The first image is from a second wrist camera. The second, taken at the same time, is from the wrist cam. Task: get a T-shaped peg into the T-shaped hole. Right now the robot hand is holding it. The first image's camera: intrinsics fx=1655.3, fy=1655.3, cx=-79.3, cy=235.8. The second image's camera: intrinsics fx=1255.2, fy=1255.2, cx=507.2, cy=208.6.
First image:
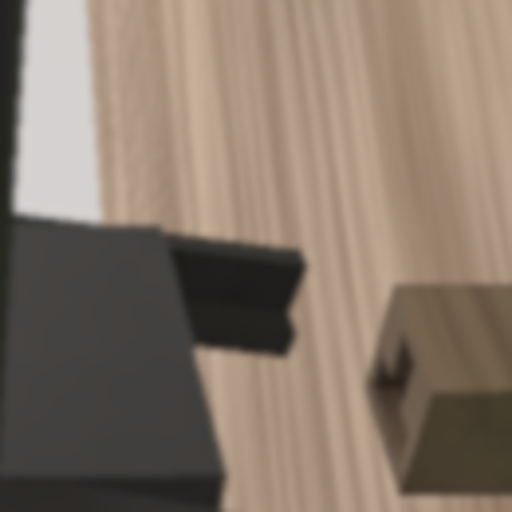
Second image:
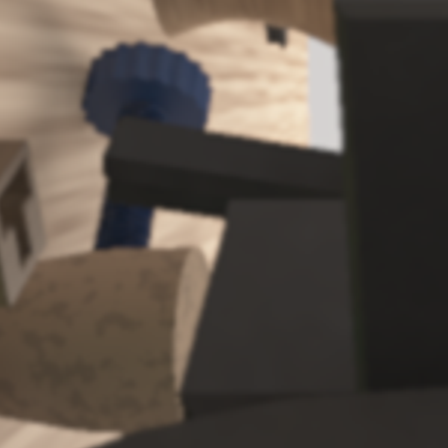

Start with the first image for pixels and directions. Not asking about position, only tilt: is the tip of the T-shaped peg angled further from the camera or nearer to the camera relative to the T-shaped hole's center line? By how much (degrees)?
further, 7°
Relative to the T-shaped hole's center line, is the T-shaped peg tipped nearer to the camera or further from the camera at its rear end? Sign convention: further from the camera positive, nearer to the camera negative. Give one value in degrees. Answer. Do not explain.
-7
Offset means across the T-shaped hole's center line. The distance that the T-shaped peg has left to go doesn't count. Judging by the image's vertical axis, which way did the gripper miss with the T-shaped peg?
Up
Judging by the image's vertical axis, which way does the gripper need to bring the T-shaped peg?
Down
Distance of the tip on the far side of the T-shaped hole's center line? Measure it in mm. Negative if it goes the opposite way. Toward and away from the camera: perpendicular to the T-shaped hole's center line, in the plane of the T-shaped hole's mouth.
8
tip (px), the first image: (294, 294)
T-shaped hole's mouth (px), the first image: (395, 389)
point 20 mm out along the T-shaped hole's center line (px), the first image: (138, 389)
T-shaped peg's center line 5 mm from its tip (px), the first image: (236, 287)
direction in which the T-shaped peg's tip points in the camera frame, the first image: [0.98, 0.12, 0.15]
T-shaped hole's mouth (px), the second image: (19, 221)
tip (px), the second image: (109, 166)
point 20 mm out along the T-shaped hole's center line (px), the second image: (234, 221)
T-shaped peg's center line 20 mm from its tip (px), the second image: (306, 196)
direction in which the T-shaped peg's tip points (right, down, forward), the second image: [-0.98, -0.15, -0.11]
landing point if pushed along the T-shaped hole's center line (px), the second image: (52, 166)
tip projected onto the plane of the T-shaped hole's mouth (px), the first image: (362, 294)
